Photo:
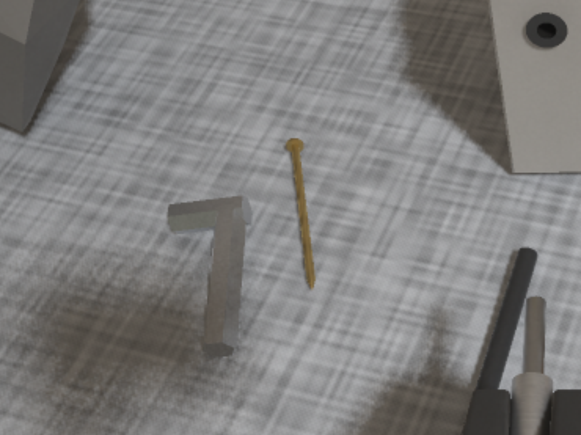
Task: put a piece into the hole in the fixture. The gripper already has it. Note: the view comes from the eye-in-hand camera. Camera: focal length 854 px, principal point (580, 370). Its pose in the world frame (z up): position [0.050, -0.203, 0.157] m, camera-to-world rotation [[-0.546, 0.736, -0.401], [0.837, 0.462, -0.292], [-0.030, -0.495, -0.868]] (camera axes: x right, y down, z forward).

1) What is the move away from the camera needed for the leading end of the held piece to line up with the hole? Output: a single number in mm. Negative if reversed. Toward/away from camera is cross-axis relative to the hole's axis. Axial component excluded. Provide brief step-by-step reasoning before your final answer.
Leading end at (536, 299), hole at (546, 30)
Gap along the axis ≈ 74.2 mm
Pushed straight in, it lands at (547, 36)
Its miss has a component of 6.1 px further from the camera
Scale that way ≈ 3.59 px/mm
Offset = 6.1 / 3.59 = 1.7 mm
Final answer: -1.7
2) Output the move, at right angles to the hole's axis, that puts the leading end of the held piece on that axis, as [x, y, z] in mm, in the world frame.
[0.0, 0.0, 1.7]
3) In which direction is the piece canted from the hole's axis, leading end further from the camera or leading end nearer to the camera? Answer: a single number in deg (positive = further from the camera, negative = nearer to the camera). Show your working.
Leading end at (536, 299)
20 mm back along its center line: (532, 392)
If it were straight, that would be at (532, 392)
The difference has a component of 0.0 px further from the camera
At about 2.63 px/mm, that's 0.0 / 2.63 = 0.0 mm
Its back end leans asin(0.0 / 20) = 0° that way
Final answer: 0
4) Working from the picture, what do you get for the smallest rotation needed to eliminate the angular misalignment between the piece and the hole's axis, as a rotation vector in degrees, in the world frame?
[0, 0, 0]
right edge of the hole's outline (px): (556, 31)
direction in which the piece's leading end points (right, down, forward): [0.01, -0.87, 0.50]
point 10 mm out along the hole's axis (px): (545, 60)
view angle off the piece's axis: 56°
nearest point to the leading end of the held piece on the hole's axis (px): (535, 294)
